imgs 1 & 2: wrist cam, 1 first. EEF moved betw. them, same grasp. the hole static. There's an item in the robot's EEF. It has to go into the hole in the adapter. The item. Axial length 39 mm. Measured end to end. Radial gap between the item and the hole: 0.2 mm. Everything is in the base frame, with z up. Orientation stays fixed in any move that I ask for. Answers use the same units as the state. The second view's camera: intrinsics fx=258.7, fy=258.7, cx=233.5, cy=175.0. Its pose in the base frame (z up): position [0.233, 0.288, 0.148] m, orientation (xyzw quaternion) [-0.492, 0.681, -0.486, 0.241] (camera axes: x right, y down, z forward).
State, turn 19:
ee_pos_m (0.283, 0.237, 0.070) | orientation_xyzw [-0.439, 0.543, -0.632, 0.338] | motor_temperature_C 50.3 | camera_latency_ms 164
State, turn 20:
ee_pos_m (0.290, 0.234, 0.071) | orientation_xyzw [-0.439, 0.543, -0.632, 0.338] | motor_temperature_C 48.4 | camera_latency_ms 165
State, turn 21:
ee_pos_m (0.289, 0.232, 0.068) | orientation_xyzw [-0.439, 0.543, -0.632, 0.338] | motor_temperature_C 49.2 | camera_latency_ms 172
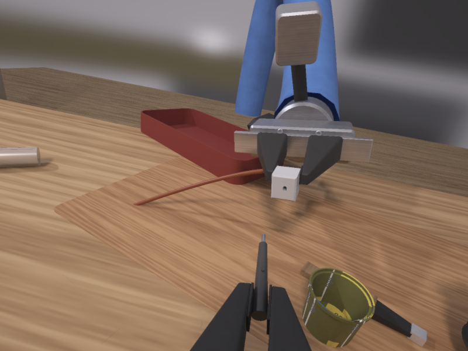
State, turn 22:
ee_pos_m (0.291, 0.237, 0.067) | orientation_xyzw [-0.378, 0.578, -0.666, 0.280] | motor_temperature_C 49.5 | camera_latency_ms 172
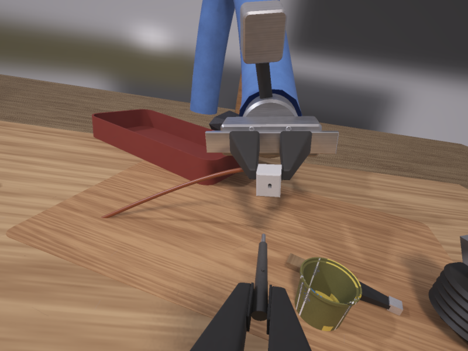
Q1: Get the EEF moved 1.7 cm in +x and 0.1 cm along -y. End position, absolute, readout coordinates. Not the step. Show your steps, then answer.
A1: Now at (0.291, 0.237, 0.067)
Move by (0.017, -0.001, 0.000)
x: 0.291 + 0.017 = 0.308
y: 0.237 - 0.001 = 0.236
z: 0.067 + 0.000 = 0.067
Final answer: (0.308, 0.236, 0.067)

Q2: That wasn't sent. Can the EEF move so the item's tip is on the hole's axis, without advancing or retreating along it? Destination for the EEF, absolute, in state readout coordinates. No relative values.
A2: (0.291, 0.237, 0.068)
